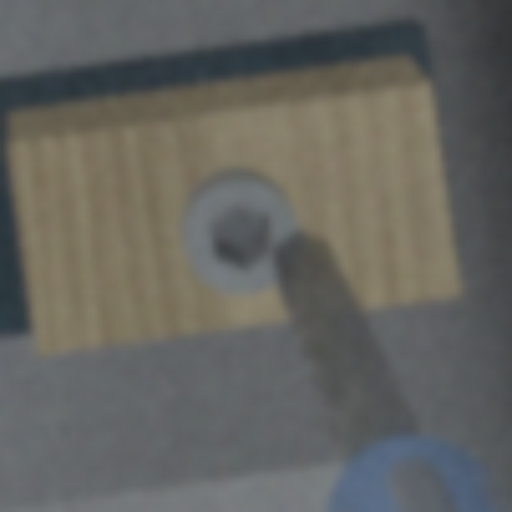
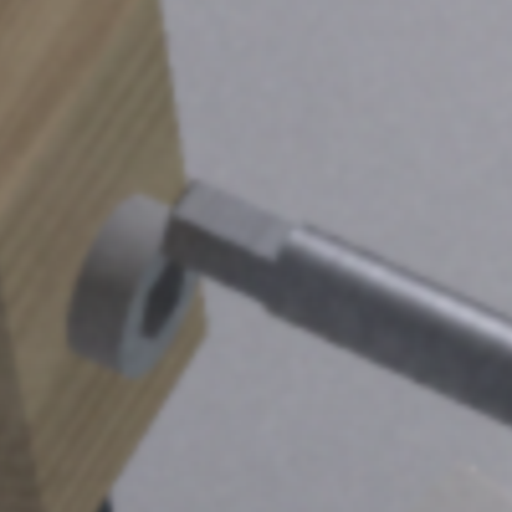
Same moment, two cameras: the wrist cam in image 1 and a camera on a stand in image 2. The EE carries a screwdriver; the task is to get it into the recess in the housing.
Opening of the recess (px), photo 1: (241, 237)
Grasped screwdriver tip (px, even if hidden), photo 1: (302, 260)
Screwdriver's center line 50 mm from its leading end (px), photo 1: (364, 405)
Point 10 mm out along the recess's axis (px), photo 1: (249, 264)
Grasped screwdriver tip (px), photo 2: (181, 218)
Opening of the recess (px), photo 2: (163, 298)
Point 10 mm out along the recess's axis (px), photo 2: (271, 344)
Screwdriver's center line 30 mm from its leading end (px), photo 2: (505, 369)
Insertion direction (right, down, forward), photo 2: [-0.88, -0.33, 0.33]
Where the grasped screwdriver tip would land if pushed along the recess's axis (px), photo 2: (178, 217)
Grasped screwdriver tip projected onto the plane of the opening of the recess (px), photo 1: (301, 259)
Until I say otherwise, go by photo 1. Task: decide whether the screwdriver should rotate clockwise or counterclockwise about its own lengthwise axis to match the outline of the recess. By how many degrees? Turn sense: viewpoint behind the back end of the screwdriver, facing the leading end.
Counterclockwise, 3°
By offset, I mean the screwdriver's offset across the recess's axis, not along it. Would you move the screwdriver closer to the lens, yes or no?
Yes
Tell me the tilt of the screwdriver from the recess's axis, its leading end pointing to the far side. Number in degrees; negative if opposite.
2
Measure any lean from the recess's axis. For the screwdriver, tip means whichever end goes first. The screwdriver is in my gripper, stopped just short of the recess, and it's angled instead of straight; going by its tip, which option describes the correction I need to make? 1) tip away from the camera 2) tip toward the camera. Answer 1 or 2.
2
